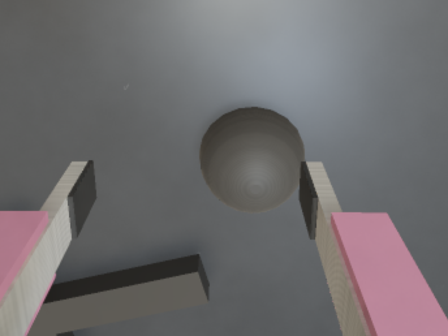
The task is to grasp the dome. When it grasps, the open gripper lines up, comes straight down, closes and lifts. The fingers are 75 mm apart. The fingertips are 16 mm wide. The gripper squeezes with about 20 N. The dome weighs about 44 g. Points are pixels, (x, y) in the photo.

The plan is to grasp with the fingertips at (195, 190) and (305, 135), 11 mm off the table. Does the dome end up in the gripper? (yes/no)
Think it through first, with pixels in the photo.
Way in: clear.
The fingers overlap it by 22 mm from their tips.
Width at the pads: 61 mm
Once gripped, the pads press on it about 20° from head-on.
Weight: about 44 g
Center of mass: (253, 166), 2 mm horizontally from the middle of where it's gripped
The pads can hold that.
Answer: yes
